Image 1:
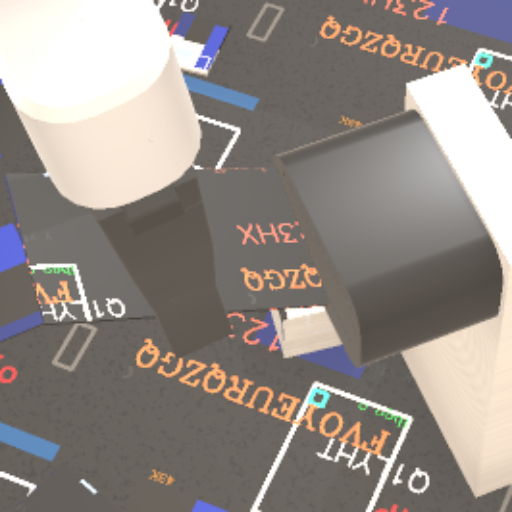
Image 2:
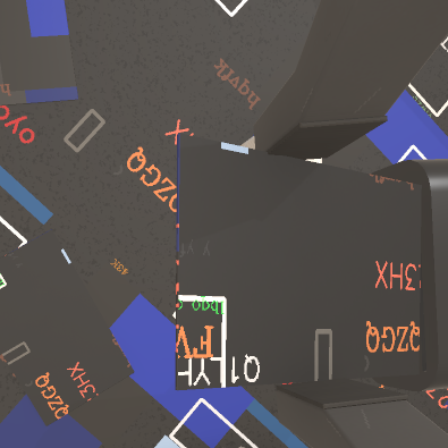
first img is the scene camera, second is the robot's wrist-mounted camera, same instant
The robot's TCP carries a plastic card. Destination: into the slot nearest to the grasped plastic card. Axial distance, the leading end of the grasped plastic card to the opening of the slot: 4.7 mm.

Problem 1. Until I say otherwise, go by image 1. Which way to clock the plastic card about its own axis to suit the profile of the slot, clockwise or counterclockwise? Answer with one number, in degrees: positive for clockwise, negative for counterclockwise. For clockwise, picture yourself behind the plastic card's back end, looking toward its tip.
0

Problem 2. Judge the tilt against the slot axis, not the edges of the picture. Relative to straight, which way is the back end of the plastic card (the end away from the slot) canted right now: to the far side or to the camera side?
Camera side

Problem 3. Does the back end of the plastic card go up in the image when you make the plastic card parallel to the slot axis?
no

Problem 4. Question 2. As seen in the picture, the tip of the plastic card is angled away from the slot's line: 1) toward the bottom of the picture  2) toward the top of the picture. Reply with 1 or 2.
1

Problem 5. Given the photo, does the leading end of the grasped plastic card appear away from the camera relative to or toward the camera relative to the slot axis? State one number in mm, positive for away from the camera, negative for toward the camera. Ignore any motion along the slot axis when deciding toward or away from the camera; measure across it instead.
-4.9

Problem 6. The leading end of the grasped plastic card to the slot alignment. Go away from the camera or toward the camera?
away
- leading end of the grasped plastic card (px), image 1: [302, 234]
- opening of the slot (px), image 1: [316, 239]
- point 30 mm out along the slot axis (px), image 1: [225, 272]
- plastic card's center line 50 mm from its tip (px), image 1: [145, 241]
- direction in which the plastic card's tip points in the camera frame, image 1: [0.91, -0.07, 0.42]
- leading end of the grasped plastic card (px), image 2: [419, 280]
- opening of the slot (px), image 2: [420, 279]
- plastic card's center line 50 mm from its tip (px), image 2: [296, 271]
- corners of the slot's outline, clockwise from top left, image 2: [413, 188], [417, 187], [426, 369], [422, 369]
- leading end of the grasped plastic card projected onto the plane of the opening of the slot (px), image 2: [433, 279]
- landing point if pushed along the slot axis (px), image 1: [316, 229]
